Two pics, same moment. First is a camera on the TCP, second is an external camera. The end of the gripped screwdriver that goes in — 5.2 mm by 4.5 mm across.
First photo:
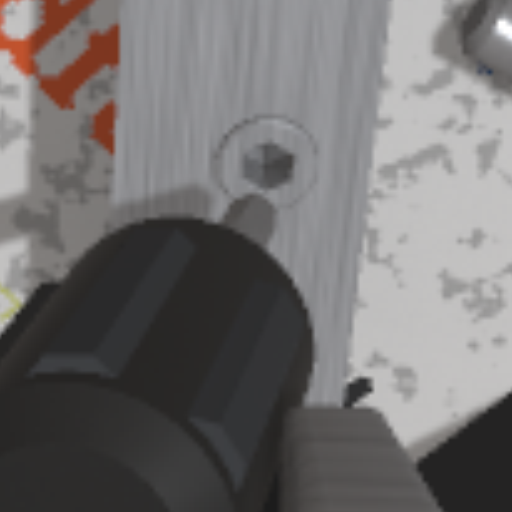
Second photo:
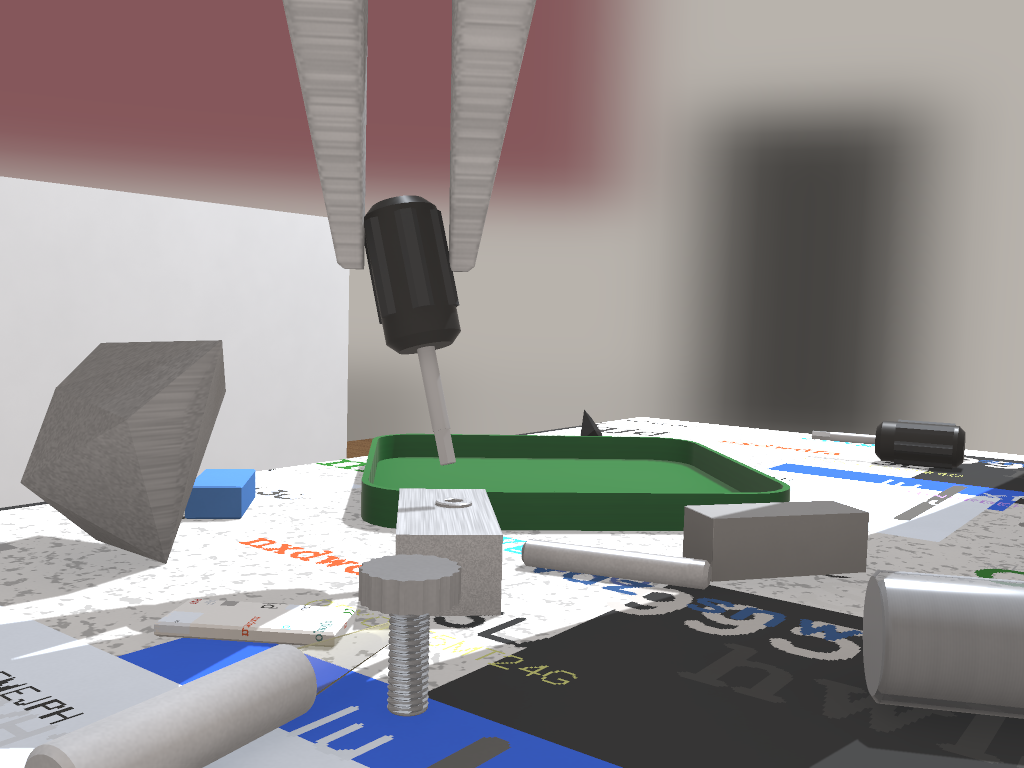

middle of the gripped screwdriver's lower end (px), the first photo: [253, 215]
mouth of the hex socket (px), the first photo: [267, 167]
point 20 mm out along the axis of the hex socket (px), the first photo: [276, 265]
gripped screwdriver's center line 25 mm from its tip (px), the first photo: [208, 297]
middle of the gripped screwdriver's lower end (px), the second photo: [448, 464]
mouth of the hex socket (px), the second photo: [453, 500]
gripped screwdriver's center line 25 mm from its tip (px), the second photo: [431, 378]
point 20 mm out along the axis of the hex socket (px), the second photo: [455, 431]
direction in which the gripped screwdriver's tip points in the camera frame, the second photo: [0.20, 0.98, -0.09]
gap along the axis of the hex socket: 1.04 cm
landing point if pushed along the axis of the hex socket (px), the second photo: [447, 500]
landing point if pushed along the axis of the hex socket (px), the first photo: [250, 166]

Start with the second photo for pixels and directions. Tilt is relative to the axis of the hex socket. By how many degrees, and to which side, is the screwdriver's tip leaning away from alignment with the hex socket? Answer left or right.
12.3 degrees, right

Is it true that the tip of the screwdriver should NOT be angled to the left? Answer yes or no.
no

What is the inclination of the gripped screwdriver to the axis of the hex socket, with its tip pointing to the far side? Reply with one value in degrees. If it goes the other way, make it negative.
-10.5

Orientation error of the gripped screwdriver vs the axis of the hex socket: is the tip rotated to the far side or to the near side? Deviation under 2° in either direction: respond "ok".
near side

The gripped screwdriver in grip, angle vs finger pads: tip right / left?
right

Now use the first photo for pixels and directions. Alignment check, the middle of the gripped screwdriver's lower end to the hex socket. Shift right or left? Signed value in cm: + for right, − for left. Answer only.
+0.18

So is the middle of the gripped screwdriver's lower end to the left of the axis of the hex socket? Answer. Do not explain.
yes
